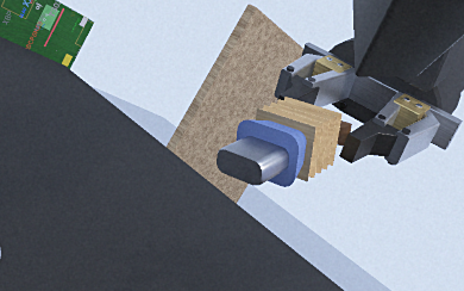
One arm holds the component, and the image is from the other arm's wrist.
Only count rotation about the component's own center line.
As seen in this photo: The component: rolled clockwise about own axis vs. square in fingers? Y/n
no
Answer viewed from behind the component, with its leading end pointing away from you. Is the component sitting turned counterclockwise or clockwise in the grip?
clockwise
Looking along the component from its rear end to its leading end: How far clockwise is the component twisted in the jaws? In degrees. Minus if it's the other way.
12
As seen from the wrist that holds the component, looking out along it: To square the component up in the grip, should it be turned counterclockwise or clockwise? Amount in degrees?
counterclockwise, 12°
